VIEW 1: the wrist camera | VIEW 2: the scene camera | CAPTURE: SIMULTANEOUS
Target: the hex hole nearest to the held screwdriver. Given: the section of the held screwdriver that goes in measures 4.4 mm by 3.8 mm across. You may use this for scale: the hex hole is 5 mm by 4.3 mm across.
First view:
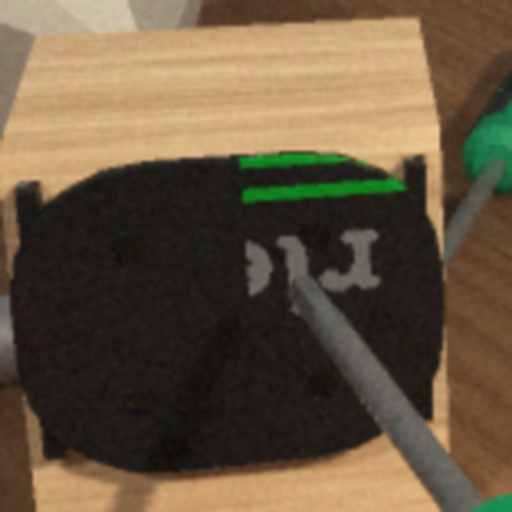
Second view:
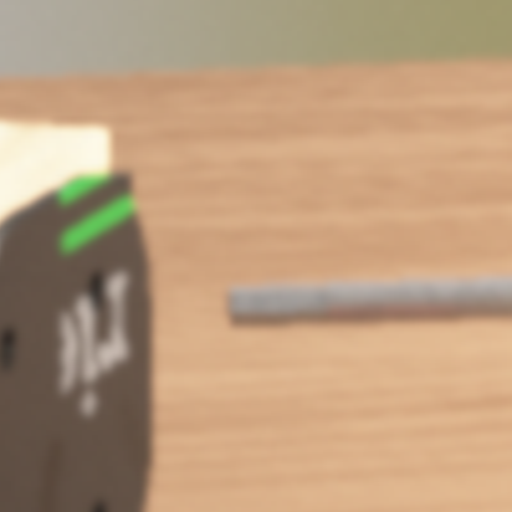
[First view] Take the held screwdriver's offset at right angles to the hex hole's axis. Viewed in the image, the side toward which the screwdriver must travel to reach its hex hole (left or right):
Right
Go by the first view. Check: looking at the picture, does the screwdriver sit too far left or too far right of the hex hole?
Too far left
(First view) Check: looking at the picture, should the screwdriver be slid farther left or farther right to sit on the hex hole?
Farther right
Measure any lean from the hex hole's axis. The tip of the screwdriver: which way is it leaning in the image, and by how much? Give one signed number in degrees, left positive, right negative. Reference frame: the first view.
16°
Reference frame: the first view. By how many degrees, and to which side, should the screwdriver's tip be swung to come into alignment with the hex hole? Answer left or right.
16 degrees, right
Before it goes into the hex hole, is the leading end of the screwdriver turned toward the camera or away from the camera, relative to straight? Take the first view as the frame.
away
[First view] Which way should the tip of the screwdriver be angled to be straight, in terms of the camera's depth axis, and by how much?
Toward the camera, 2°
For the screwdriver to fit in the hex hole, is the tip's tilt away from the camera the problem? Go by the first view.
Yes
